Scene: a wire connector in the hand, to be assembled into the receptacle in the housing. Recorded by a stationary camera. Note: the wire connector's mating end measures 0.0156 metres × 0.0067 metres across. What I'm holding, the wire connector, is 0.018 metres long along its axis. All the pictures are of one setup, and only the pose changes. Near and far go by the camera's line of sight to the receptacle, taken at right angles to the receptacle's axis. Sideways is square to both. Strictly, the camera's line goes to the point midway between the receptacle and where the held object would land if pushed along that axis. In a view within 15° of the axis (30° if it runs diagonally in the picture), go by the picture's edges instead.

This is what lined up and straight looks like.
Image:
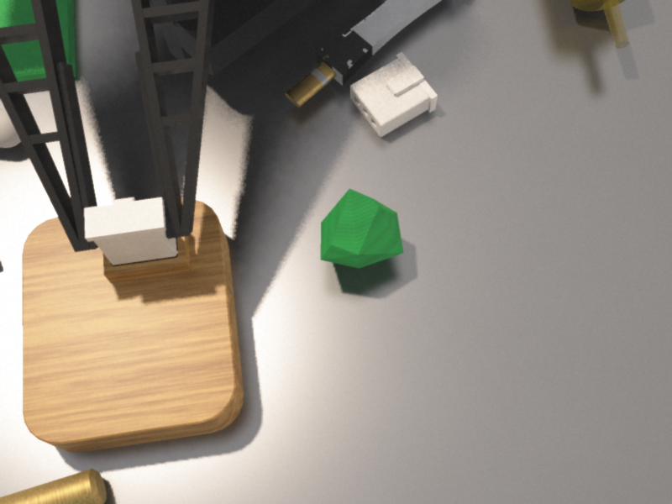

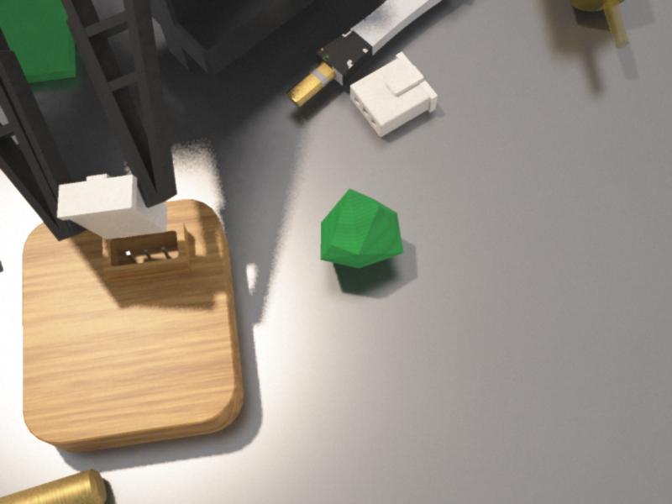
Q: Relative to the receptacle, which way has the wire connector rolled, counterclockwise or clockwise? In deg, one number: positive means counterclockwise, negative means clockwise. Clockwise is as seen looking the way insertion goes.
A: -7
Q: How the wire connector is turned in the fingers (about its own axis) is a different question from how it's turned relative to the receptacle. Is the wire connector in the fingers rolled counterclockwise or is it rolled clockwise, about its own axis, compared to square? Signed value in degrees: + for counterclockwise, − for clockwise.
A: -13
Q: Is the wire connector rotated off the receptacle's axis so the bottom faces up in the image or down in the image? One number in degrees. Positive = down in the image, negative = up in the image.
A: -5
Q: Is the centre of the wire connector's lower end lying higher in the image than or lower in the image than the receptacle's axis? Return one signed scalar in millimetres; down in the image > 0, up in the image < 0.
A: -2.3
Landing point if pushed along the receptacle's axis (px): (147, 239)

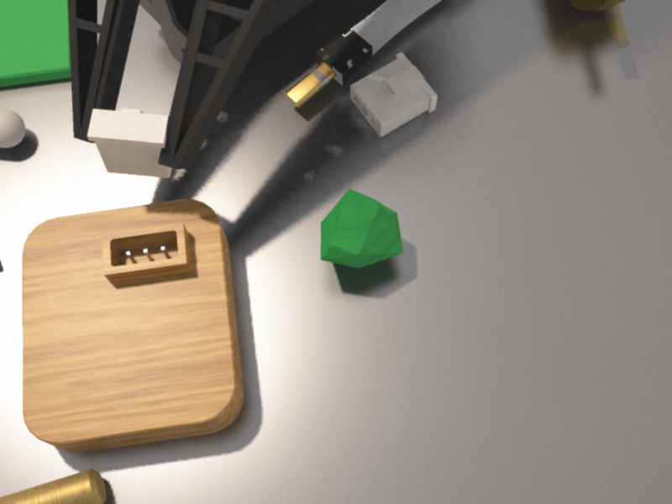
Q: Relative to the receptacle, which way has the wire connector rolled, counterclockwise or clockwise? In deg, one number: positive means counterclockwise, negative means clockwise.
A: -12
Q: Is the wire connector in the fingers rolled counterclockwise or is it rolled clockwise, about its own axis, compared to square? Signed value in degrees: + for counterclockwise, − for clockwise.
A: 15
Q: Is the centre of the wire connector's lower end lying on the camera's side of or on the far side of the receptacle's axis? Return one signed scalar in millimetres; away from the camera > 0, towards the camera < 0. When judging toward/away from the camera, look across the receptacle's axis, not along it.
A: 19.8
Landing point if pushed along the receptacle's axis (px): (142, 167)

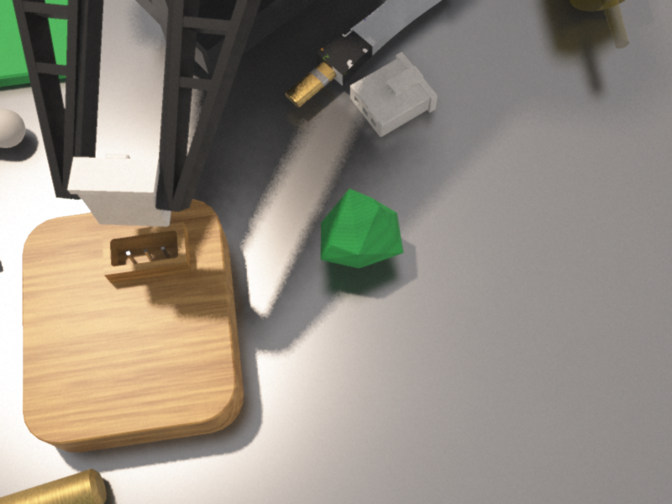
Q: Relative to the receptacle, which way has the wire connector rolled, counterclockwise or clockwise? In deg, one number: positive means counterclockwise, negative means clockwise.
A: -11
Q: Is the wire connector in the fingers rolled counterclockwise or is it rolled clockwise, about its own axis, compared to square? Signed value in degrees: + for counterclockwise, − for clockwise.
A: 5
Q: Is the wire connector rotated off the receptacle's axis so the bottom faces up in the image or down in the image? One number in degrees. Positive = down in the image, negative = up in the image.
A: 0
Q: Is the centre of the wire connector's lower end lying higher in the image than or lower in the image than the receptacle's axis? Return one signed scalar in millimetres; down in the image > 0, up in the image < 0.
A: -1.1
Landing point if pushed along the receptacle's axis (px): (155, 243)

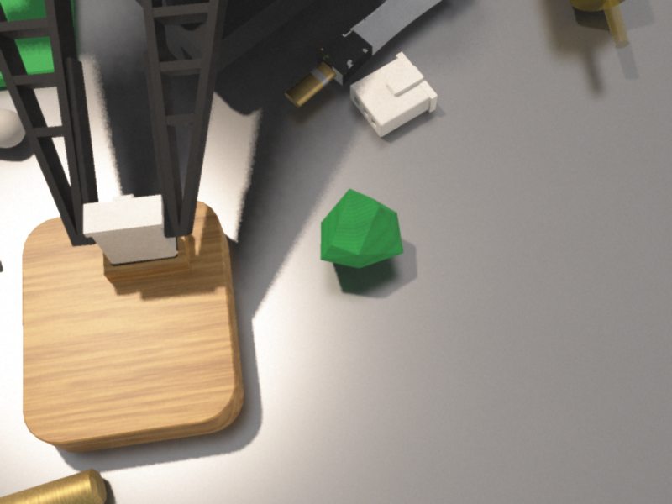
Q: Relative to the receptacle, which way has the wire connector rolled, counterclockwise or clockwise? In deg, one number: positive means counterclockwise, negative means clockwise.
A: -2
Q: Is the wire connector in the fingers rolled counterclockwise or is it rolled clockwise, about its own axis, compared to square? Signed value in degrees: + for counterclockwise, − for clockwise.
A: 2
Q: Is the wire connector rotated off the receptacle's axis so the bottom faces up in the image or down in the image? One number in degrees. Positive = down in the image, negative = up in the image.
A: 3
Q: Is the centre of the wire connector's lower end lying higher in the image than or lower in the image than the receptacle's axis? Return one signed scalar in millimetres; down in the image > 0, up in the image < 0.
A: 0.0
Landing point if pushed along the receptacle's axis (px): (144, 248)

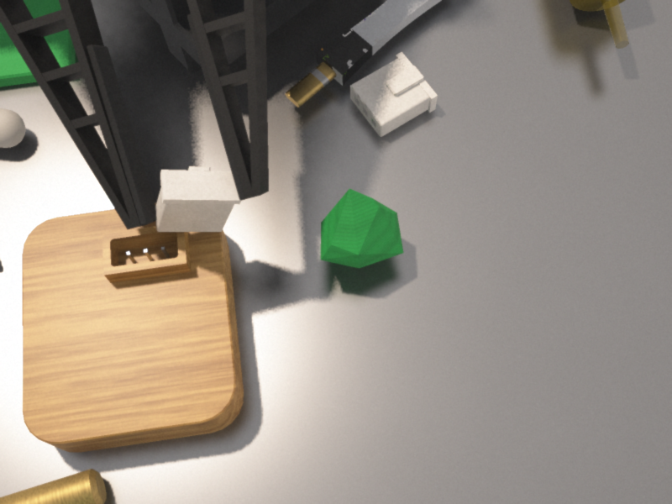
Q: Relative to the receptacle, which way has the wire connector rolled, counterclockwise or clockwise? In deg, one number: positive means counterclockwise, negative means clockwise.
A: 0
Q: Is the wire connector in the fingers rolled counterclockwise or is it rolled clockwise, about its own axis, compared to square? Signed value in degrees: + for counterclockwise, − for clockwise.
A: 0
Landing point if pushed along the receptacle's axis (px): (191, 224)

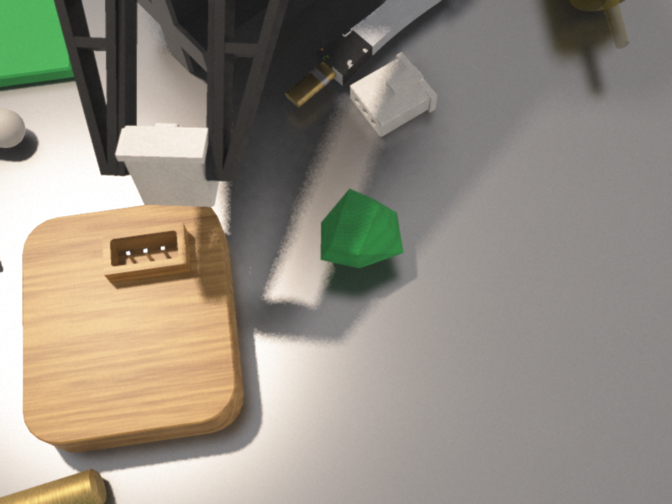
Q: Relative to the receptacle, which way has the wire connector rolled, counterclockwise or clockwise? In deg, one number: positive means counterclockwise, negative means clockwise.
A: -12
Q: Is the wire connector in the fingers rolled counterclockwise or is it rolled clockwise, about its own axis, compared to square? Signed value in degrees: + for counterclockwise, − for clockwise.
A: 0
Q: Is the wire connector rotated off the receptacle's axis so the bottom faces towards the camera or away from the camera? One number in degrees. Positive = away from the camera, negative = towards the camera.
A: -8
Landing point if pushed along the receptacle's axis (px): (200, 235)

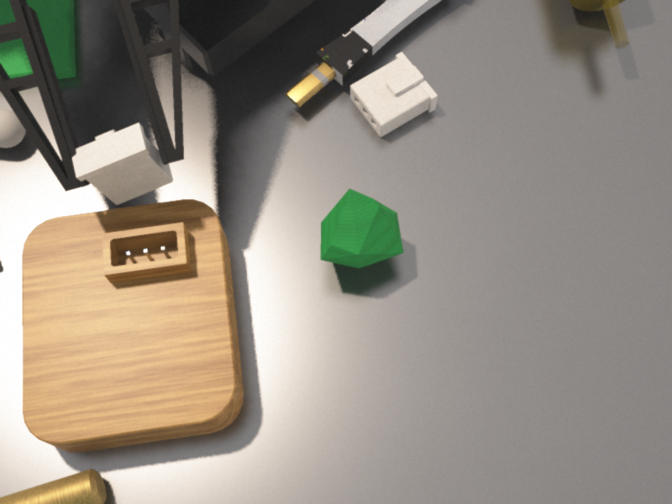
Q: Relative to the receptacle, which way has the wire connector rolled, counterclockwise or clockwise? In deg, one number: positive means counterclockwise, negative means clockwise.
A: 10
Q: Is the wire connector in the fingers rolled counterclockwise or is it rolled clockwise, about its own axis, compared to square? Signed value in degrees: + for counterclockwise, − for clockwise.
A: 0
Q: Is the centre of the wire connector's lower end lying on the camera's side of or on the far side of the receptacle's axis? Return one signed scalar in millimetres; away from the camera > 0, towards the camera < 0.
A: 14.8
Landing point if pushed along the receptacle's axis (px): (144, 185)
